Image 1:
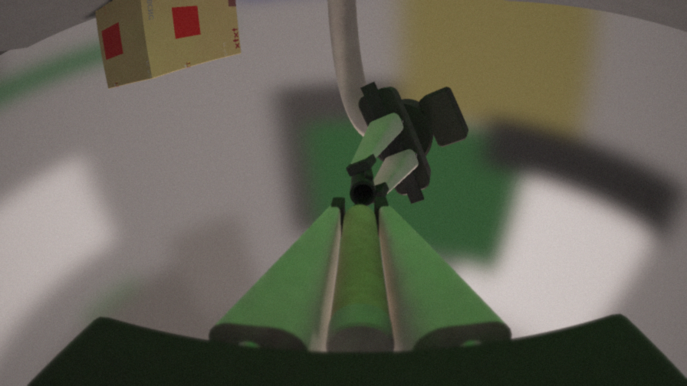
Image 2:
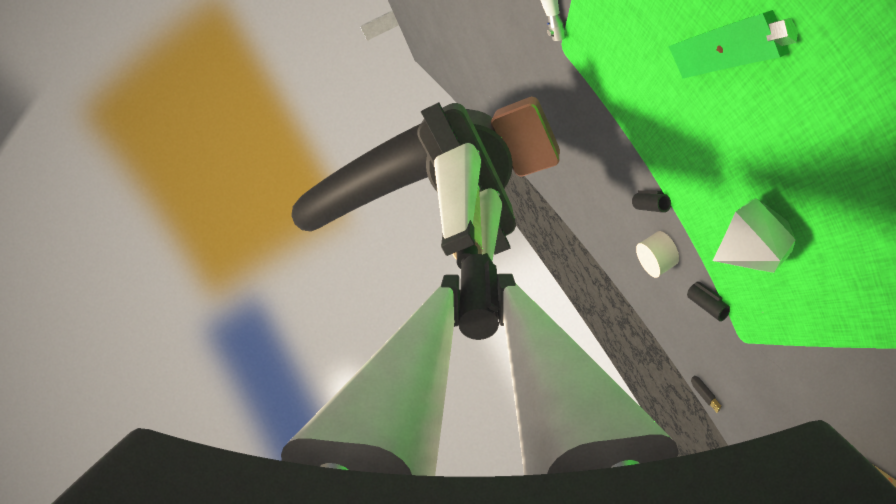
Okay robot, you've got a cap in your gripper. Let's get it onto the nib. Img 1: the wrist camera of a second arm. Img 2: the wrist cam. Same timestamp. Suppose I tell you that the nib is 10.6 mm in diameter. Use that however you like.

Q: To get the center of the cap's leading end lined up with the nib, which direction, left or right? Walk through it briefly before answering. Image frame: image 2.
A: Leading end at (477, 267), nib at (466, 270)
Gap along the axis ≈ 4.8 mm
Pushed straight on, it lands at (477, 261)
Its miss has a component of 10.9 px right
Scale that way ≈ 2.25 px/mm
Offset = 10.9 / 2.25 = 4.8 mm
So: left

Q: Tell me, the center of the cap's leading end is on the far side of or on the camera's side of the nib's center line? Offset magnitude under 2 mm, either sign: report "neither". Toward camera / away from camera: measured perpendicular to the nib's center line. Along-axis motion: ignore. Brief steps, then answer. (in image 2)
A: Image 2: leading end at (477, 267), nib at (466, 270)
Image 1: leading end at (362, 194), nib at (359, 208)
Let g be the gap along the axis, d the offset away from image 2's camera, and s the offset to the right in image 2
s ≈ 4.8 mm
In image 2 it looks -1.2 mm out along the axis: 0.53 g + 0.85 d - 0.02 s = -1.2
In image 1 it looks 1.9 mm across the axis (right is positive): -0.91 d - 0.42 s = 1.9
Solving: g = 4.8 mm, d = -4.3 mm
So: camera's side
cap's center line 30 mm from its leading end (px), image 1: (362, 181)
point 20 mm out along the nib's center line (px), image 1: (359, 197)
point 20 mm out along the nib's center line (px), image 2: (466, 296)
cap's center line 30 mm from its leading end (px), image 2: (478, 310)
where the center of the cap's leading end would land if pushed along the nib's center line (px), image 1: (363, 196)

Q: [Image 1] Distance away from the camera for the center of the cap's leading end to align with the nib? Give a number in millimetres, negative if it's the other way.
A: 6.2

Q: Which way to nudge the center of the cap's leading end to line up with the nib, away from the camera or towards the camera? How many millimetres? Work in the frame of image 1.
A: away, 6.2 mm

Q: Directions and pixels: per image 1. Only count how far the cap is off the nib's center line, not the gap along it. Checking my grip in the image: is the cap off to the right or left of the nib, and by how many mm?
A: Right, 2.0 mm
